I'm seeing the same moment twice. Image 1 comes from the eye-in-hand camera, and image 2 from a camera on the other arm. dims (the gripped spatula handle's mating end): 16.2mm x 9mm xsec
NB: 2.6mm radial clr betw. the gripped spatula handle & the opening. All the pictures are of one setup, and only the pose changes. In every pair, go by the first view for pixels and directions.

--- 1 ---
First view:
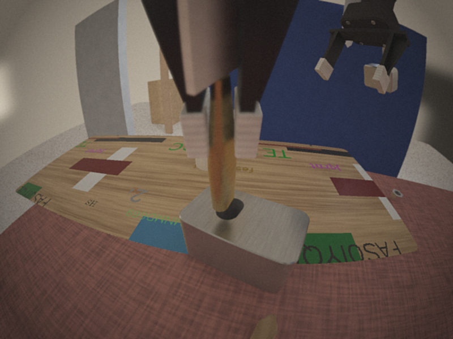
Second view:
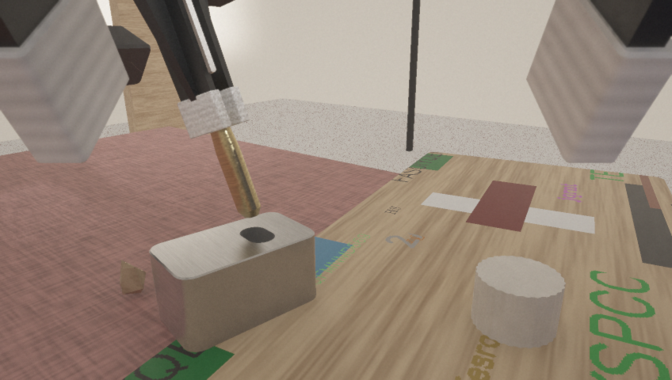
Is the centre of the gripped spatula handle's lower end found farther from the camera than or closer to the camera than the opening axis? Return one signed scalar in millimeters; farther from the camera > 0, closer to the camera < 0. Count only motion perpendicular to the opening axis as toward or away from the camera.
-4.9
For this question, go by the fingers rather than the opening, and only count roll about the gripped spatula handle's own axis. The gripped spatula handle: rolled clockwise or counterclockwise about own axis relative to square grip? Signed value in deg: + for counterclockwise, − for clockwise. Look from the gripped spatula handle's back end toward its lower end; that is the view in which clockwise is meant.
-28
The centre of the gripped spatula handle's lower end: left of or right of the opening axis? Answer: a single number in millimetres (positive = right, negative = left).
-4.0
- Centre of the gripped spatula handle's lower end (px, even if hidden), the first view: [223, 203]
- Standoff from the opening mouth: 8.1 mm

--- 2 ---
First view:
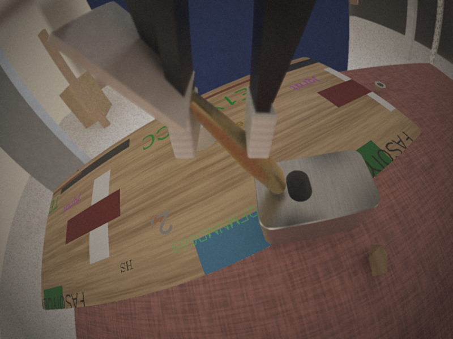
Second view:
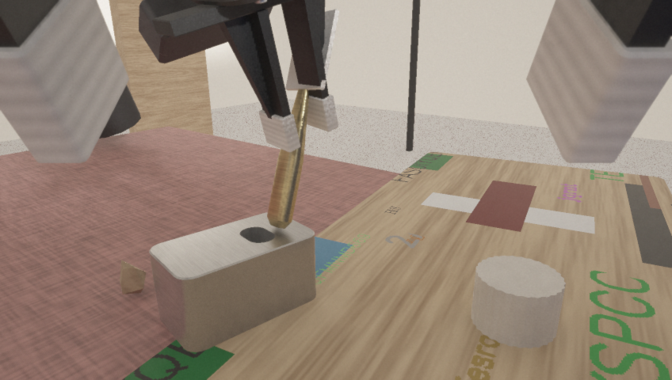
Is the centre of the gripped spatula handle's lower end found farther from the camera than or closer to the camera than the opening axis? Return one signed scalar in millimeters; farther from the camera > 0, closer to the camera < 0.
+0.1
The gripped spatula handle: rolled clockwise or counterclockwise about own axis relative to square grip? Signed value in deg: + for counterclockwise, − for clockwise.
+4
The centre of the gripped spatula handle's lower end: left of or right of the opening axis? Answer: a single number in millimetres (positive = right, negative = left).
-11.3
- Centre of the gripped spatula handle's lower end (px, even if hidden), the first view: [279, 183]
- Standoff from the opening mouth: 2.1 mm

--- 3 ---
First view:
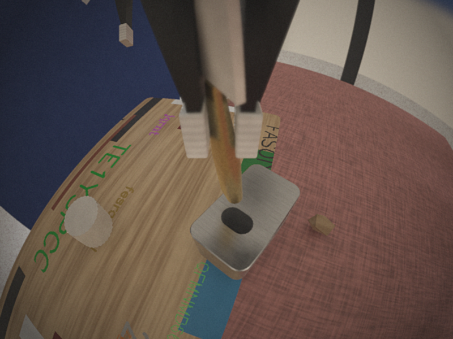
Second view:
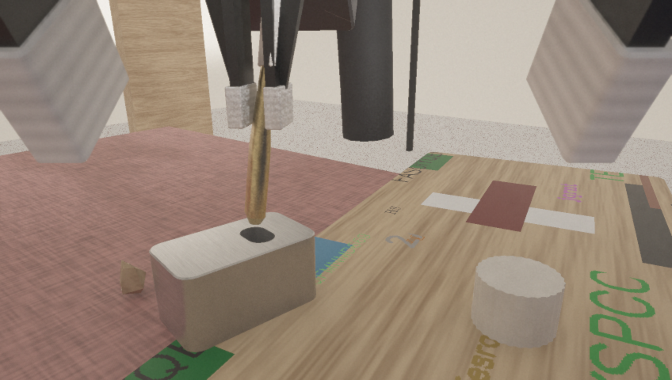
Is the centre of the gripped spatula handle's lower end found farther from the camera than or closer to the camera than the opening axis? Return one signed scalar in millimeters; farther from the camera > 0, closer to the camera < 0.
+10.6
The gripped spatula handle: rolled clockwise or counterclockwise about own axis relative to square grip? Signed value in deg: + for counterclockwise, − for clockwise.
+29
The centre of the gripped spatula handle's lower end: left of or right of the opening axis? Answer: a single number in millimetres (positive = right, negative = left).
-4.1
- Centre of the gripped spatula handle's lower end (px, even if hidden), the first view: [232, 194]
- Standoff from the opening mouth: 12.0 mm

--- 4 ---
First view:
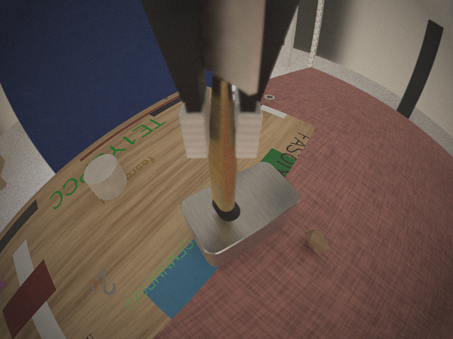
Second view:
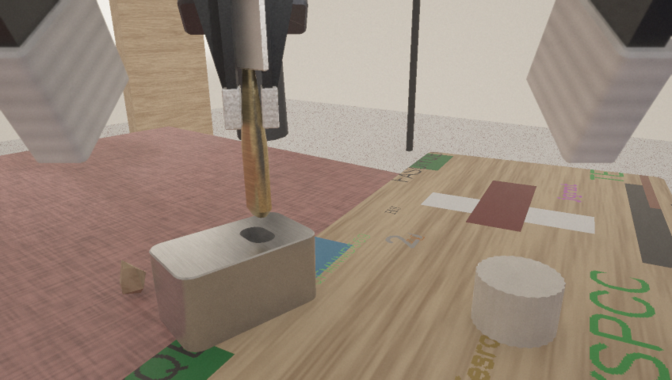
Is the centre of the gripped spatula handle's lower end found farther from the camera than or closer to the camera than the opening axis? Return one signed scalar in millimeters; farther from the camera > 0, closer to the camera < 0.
-3.1
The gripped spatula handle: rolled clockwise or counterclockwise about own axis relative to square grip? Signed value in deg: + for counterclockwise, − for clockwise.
+32
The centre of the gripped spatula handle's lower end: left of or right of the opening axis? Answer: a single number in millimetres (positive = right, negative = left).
-1.9
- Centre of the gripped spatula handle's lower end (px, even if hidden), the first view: [222, 203]
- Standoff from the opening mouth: 9.6 mm

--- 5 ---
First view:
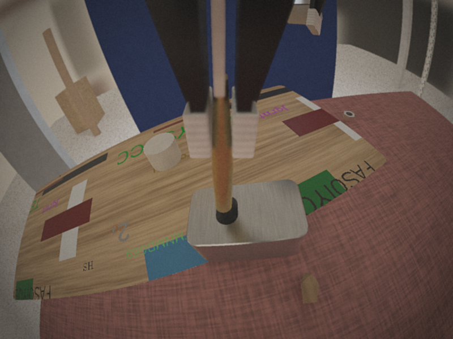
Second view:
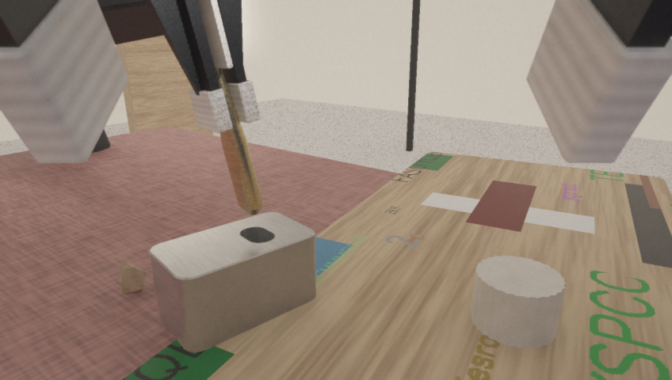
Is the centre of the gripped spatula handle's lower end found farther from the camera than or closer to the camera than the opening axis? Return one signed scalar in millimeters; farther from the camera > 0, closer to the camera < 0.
-2.7
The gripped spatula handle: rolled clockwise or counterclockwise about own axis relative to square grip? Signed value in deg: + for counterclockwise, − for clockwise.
0
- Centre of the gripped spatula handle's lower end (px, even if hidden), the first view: [223, 203]
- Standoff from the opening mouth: 12.0 mm

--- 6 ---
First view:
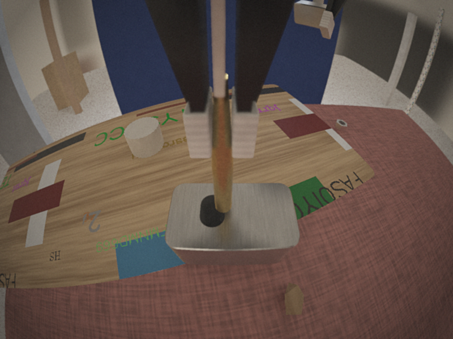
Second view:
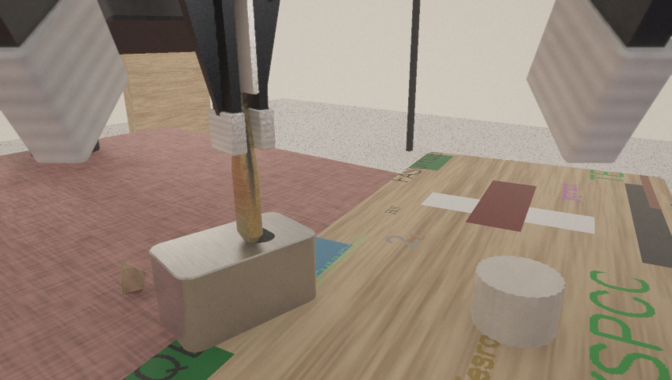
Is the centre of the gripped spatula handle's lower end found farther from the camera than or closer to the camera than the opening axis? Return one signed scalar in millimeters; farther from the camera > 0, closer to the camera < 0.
+3.4
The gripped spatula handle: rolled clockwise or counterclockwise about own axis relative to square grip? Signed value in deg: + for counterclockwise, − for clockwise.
0
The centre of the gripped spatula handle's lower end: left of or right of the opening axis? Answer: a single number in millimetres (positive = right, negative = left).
+6.7
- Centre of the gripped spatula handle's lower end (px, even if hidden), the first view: [223, 203]
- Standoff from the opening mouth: 0.9 mm
